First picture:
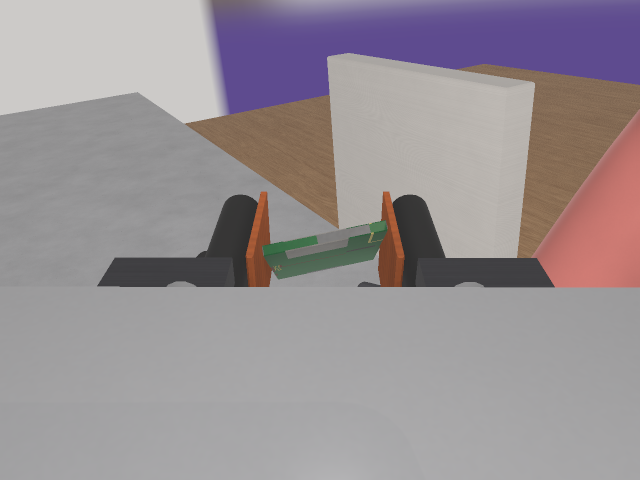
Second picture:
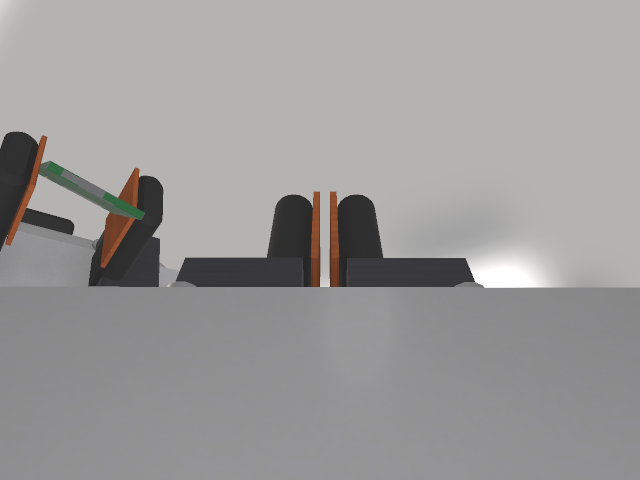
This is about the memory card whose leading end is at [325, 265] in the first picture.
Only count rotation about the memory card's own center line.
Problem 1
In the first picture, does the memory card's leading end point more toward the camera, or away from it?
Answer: away

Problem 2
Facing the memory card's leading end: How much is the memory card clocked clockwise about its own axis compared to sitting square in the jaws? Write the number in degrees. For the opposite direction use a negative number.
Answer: 12.1

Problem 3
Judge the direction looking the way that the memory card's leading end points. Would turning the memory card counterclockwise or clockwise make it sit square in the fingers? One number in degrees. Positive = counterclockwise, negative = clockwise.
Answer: -12.1
